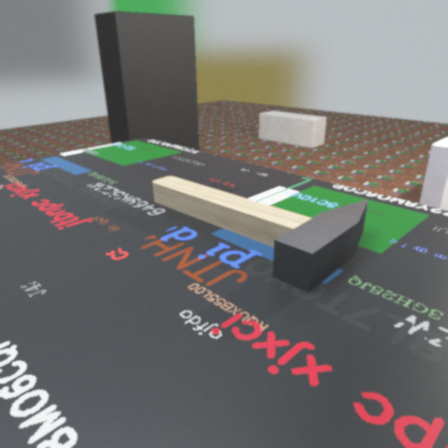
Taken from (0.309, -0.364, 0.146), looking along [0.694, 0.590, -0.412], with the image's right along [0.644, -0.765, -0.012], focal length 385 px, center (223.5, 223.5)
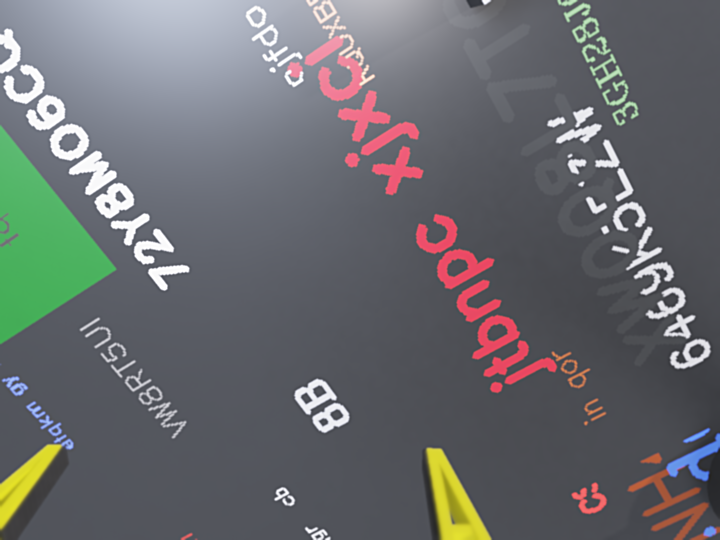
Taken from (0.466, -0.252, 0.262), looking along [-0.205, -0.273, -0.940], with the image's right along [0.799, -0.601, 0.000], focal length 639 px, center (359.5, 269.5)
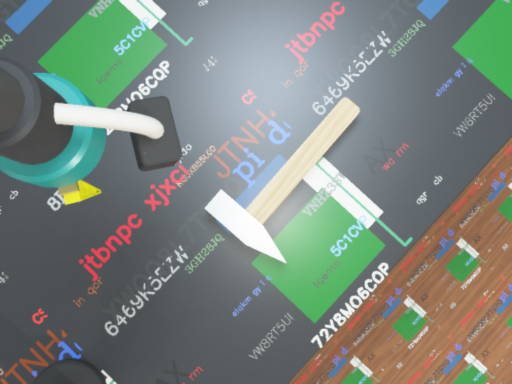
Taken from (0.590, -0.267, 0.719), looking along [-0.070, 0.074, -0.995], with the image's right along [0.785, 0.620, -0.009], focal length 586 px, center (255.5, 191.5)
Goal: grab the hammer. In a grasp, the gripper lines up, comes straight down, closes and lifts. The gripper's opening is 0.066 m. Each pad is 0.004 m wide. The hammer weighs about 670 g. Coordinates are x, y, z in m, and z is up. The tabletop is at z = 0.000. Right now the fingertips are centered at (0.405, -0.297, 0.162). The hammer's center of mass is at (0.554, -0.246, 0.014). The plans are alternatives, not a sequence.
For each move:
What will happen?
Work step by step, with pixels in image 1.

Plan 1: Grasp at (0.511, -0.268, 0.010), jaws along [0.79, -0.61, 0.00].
Open fingertips: (264, 283) and (357, 270)
Their height above the table: 0.010 m
Way in: clear.
The fingers overlap it by 0.020 m from their tips.
They meet a corner or a slope.
That's too steep for friction to hold.
Answer: It slips out as the fingers close.

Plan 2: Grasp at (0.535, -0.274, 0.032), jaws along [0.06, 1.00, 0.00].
Open fingertips: (299, 222) and (390, 251)
Their height above the table: 0.032 m
Way in: clear.
Between the pads: nothing. They close 0.003 m short of it.
Answer: The fingers miss it, and close on air.
